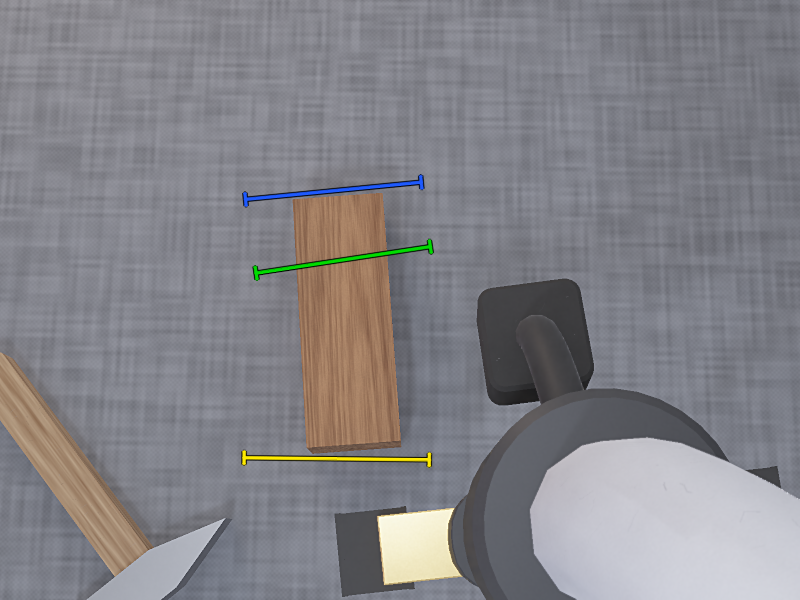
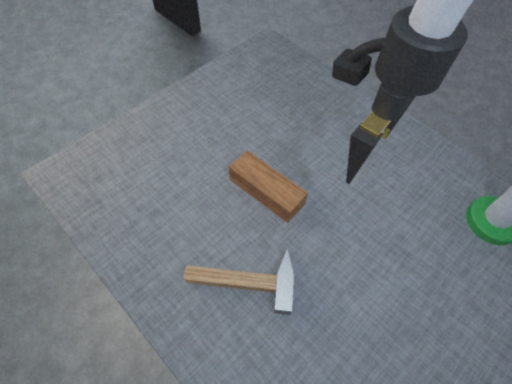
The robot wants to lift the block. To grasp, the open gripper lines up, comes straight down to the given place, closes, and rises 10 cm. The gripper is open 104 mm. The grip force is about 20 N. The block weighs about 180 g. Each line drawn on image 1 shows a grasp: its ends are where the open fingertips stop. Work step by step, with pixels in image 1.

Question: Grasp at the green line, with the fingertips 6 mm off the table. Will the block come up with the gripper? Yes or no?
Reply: Open fingertips: (256, 273) and (430, 246)
Way in: clear.
The fingers overlap it by 35 mm from their tips.
Width at the pads: 51 mm
Once gripped, the pads press on it about 5° from head-on.
Weight: about 180 g
Center of mass: (347, 324), 42 mm horizontally from the middle of where it's gripped
The pads can hold that.
Answer: Yes
